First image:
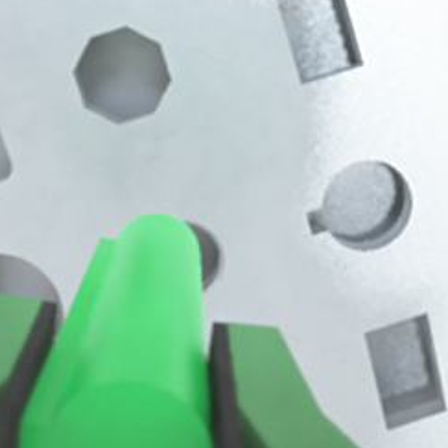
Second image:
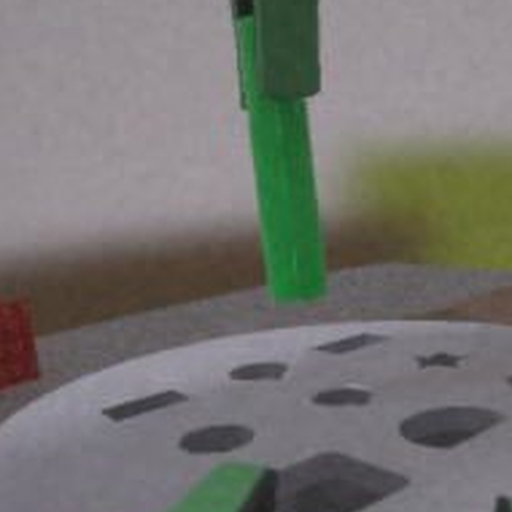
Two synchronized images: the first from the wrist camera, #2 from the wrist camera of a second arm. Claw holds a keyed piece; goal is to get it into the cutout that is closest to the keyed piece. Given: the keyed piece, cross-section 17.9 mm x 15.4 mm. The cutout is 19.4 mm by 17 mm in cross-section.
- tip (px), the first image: (155, 255)
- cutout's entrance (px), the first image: (181, 262)
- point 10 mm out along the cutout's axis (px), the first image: (181, 277)
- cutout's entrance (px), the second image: (342, 394)
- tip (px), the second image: (299, 294)
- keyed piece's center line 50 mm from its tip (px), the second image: (276, 104)
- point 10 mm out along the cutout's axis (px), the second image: (339, 361)
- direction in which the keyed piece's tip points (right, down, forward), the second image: [0.10, 0.95, 0.28]
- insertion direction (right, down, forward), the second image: [0.06, 0.96, 0.26]
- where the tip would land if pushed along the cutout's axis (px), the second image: (310, 407)
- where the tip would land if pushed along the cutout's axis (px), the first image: (160, 210)
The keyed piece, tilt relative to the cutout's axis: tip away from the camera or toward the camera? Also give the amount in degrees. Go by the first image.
away, 2.9°
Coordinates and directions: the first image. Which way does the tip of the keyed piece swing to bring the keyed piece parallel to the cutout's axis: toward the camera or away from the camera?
toward
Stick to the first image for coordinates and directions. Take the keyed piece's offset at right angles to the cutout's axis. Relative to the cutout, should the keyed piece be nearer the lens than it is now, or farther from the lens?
Farther
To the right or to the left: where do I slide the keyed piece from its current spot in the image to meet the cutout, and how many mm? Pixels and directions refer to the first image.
To the right, 5.1 mm
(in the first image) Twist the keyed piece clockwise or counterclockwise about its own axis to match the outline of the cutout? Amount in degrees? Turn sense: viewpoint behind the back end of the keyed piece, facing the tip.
counterclockwise, 24.0°
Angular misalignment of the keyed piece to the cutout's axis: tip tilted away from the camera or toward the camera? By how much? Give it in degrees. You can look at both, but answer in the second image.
away, 1.3°
